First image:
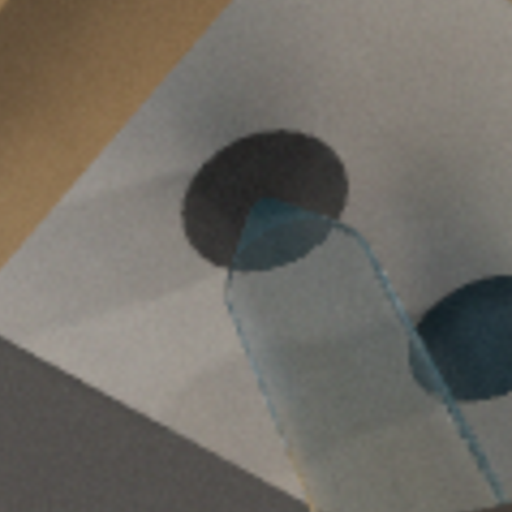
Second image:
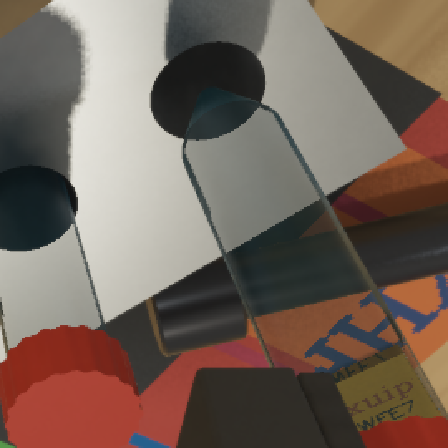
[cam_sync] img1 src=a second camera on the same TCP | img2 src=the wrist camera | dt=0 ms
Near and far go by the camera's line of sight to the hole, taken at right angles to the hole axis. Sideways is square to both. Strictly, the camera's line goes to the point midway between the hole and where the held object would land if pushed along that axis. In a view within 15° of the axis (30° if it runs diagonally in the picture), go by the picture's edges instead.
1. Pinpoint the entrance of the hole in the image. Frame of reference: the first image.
[264, 203]

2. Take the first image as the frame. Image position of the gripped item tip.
[266, 212]

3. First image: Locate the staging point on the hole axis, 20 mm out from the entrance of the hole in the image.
[345, 367]

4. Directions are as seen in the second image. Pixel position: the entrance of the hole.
[207, 92]

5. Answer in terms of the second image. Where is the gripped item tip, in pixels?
[210, 97]

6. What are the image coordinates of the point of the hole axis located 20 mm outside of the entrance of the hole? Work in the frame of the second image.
[263, 207]

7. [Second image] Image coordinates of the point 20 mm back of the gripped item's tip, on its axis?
[266, 212]

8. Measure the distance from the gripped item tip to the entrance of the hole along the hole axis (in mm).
1.2

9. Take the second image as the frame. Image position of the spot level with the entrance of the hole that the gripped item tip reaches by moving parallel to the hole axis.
[207, 91]

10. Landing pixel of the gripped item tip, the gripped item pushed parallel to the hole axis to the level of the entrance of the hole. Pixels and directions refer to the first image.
[262, 204]
